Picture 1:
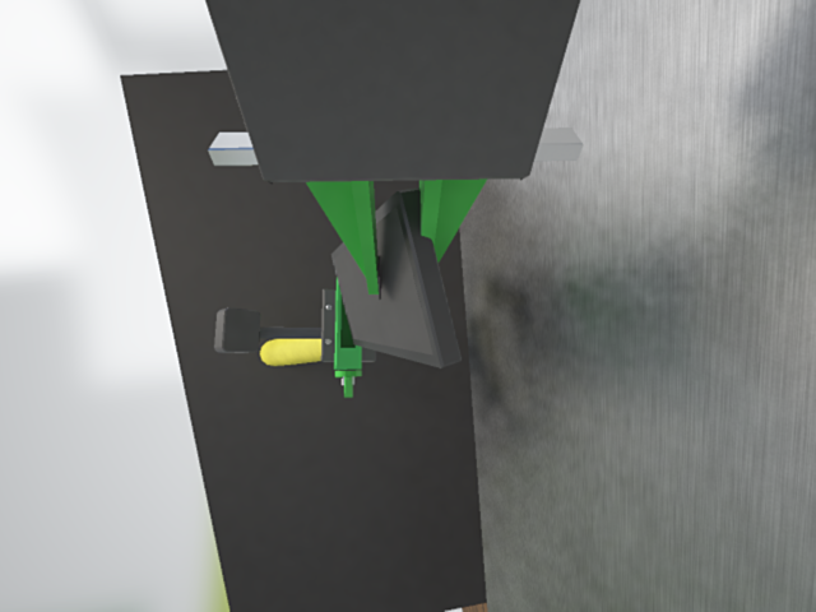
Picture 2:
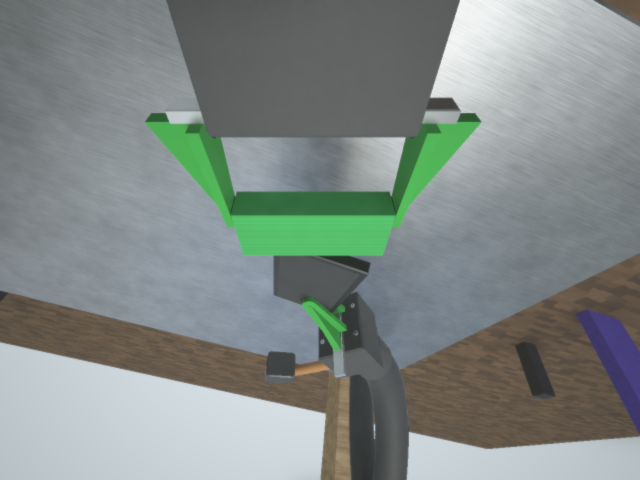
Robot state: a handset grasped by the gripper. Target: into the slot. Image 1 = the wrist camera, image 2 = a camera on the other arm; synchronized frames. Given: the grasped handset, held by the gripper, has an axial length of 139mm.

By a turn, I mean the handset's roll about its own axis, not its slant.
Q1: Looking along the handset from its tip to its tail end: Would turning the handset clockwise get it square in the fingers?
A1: no
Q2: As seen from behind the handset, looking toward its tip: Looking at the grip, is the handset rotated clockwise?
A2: no
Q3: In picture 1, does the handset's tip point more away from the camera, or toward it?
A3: away
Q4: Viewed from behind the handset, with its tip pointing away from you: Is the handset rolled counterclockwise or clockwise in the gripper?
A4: counterclockwise
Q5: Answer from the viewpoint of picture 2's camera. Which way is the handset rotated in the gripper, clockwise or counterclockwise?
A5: clockwise
